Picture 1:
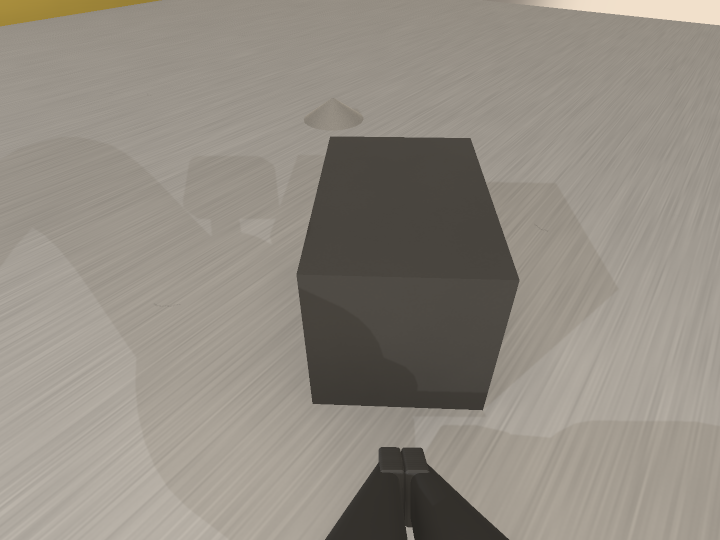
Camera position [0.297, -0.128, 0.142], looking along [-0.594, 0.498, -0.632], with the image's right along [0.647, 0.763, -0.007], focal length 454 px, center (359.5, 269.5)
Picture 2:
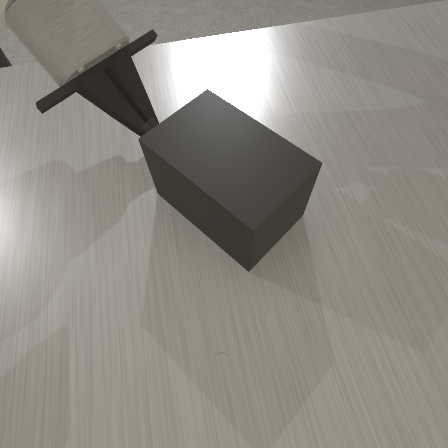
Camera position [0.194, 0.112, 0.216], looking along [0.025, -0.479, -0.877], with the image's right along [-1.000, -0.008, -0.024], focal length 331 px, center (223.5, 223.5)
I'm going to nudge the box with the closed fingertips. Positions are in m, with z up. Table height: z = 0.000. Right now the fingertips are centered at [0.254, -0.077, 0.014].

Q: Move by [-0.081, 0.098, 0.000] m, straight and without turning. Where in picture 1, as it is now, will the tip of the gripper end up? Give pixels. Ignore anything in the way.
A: [428, 228]

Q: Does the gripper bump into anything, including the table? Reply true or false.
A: true

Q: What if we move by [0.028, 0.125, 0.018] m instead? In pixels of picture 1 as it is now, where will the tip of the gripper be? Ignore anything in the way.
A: [702, 286]

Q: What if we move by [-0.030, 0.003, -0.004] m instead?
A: [344, 406]

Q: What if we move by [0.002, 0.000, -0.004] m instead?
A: [404, 484]

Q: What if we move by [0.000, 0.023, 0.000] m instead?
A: [453, 425]
